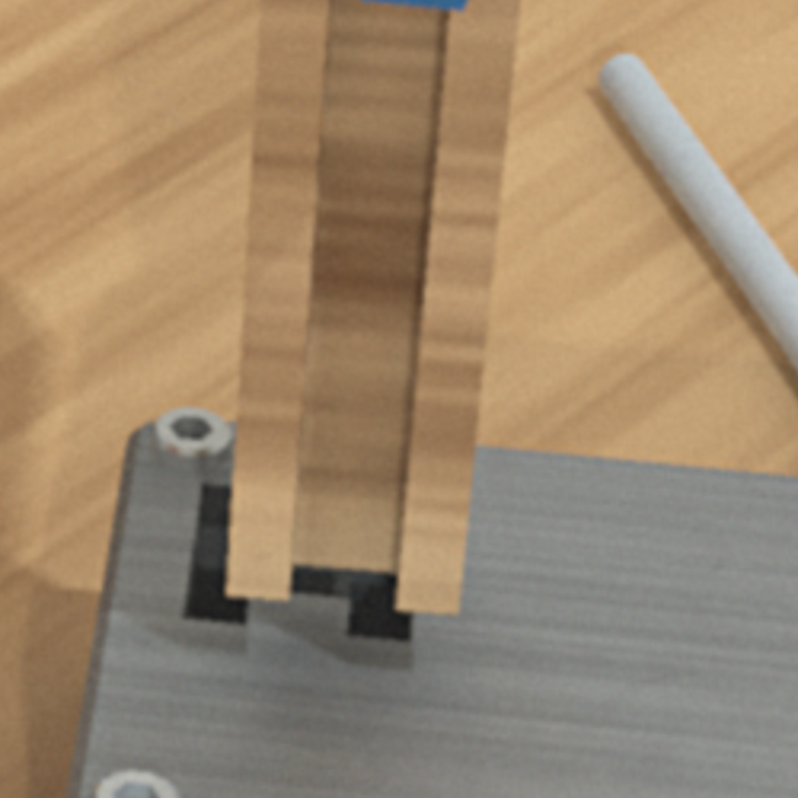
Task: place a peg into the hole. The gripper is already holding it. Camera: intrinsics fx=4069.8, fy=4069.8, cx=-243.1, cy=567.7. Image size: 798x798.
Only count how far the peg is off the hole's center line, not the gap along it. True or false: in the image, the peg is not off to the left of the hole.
True

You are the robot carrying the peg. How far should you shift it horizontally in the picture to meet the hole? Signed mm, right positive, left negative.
-3 mm

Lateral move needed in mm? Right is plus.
-3 mm

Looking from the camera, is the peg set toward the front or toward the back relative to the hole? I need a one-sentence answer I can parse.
It is set toward the front.

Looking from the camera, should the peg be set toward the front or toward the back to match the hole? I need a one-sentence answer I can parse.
It should be set toward the back.
